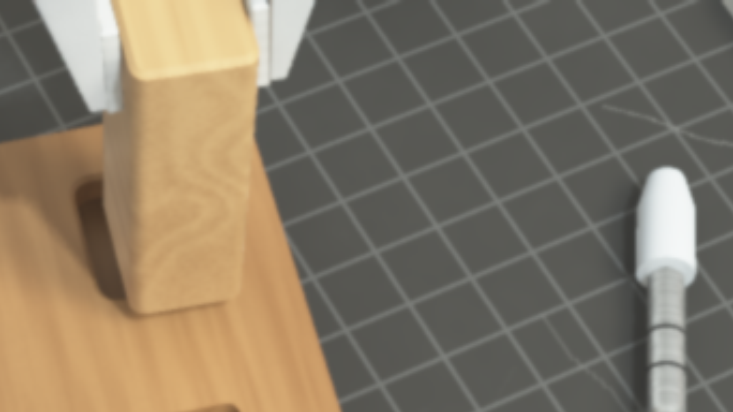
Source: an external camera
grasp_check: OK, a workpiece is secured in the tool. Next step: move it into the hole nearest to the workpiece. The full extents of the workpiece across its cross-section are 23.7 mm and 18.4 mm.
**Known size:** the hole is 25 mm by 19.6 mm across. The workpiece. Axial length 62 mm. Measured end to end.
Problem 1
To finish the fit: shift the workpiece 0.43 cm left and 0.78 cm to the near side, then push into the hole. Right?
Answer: No. That move goes the wrong way. Swing the workpiece's rear end 3 deg left and 4 deg to the far side, pivoting on its leading end. Move the workpiece 0.43 cm left and 0.78 cm to the far side. Then push it straight in.
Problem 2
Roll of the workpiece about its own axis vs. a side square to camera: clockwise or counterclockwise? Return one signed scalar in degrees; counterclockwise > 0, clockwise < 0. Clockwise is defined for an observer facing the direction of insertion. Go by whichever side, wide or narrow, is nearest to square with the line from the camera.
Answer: 14
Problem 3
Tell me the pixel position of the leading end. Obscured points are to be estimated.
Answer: (171, 248)
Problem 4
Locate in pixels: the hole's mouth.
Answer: (144, 229)
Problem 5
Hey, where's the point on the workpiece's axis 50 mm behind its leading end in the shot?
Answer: (177, 54)
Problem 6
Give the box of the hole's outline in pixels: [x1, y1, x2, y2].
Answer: [70, 160, 219, 300]
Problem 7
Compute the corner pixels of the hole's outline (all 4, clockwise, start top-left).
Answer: (70, 181), (184, 160), (219, 277), (102, 300)
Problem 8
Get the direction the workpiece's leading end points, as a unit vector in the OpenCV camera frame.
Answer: [-0.09, 0.43, 0.90]
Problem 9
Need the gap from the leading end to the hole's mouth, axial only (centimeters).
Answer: 0.46 cm
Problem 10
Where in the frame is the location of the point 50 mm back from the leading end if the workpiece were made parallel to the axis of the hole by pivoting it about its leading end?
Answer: (160, 37)
